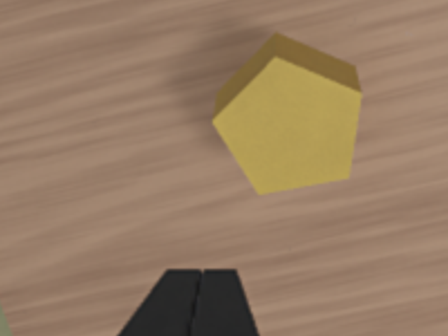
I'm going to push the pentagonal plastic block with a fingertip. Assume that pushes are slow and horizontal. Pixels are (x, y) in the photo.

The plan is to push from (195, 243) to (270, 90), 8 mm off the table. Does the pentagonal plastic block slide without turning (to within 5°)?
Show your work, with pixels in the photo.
In the photo, it goes mostly up.
The center of mass is at (291, 114).
The push's line passes left of the center of mass.
Pushing up, left of the center of mass, turns it clockwise.
Answer: No.
